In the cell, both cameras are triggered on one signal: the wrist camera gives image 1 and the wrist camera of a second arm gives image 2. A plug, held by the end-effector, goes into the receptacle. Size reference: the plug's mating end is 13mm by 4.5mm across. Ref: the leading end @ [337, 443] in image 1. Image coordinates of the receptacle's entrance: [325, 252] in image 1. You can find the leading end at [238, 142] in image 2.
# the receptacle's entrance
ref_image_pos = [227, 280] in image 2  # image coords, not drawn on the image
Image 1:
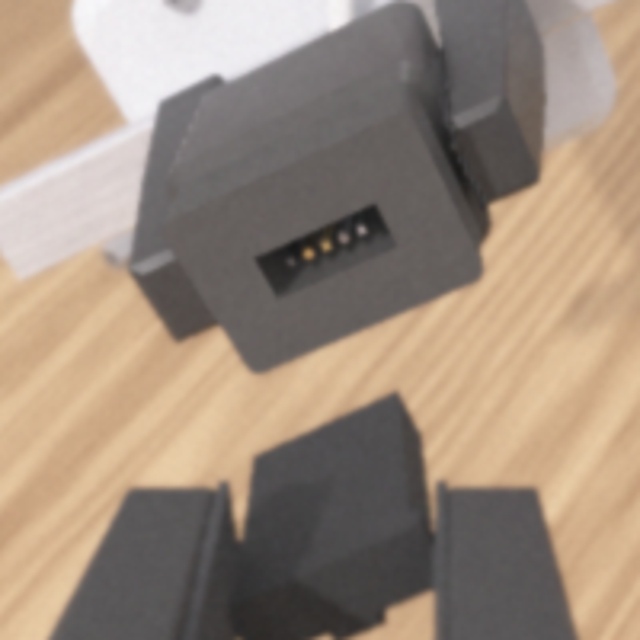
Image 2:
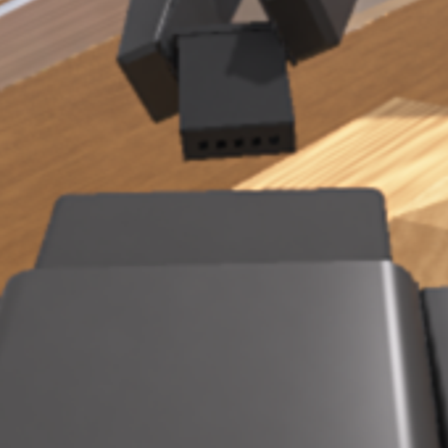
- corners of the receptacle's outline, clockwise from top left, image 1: [253, 258], [375, 202], [398, 246], [278, 300]
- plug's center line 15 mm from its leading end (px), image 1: [336, 538]
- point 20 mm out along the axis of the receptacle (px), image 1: [313, 348]
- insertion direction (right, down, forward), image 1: [-0.03, -0.58, 0.81]
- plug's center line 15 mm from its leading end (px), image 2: [233, 71]
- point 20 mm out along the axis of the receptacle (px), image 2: [238, 158]
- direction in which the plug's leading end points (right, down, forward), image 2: [0.10, 0.71, -0.70]
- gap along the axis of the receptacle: 30.0 mm
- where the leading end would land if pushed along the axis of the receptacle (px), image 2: [223, 315]
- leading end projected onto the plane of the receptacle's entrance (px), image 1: [350, 284]

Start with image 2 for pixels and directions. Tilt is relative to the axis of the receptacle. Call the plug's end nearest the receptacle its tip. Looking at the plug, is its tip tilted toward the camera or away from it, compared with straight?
away

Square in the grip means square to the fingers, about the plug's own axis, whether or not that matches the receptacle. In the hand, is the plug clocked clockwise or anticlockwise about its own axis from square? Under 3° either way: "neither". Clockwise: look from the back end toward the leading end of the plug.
anticlockwise

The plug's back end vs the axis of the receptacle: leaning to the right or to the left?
left

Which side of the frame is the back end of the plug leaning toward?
Left

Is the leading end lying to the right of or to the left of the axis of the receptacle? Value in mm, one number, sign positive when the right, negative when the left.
-0.1

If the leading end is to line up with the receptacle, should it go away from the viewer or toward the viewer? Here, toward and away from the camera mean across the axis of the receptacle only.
toward

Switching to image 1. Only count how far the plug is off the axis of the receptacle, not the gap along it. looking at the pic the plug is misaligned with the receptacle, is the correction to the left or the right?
to the left

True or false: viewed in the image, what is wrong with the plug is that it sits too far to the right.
True
